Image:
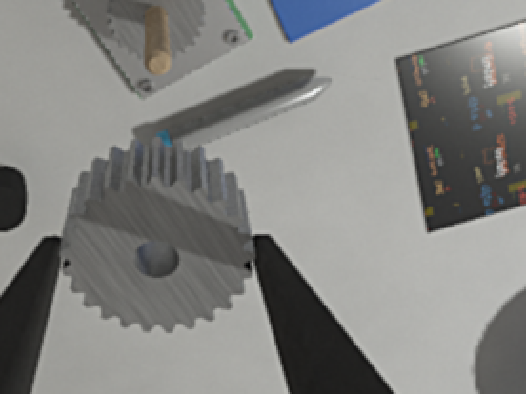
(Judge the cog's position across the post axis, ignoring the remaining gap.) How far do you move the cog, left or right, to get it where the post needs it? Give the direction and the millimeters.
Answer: 1.1 mm right
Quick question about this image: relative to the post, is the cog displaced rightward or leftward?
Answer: It's displaced leftward.
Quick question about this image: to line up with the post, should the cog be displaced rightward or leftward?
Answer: It should be displaced rightward.
